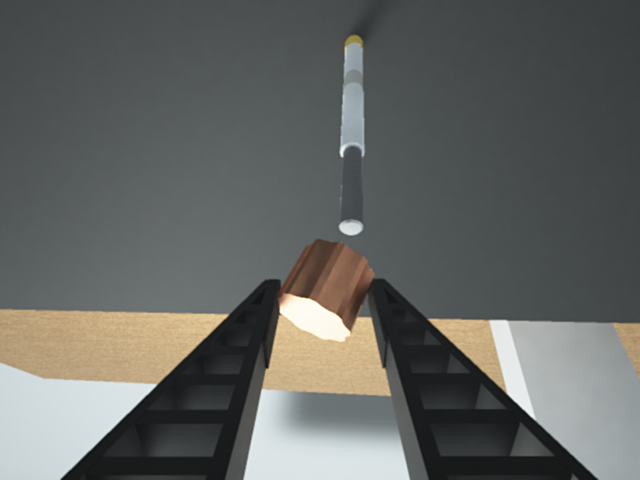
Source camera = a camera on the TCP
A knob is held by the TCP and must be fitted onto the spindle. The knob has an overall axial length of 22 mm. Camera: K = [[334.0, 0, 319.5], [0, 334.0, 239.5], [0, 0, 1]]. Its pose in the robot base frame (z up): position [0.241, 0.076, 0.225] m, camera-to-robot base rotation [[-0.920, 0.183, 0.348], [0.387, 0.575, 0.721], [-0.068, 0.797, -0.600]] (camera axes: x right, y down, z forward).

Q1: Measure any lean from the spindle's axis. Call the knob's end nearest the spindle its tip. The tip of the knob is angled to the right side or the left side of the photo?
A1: It is angled to the right side.

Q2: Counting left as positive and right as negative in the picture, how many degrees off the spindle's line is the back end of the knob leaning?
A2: 21°
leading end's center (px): (339, 263)
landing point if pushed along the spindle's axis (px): (340, 229)

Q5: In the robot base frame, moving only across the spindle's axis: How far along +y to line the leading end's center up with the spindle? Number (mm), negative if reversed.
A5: +1
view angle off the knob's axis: 59 degrees
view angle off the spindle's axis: 51 degrees

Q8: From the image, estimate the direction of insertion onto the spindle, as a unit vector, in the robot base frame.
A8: [0.00, 0.00, -1.00]
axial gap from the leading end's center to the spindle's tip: 15 mm
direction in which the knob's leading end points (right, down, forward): [0.42, -0.73, 0.54]

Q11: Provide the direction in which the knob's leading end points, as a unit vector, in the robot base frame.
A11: [-0.33, 0.13, -0.93]

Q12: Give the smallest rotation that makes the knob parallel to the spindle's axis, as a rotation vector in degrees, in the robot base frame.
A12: [-8, -20, 0]
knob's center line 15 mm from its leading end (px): (320, 300)
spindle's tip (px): (351, 228)
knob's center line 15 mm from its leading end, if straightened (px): (337, 304)
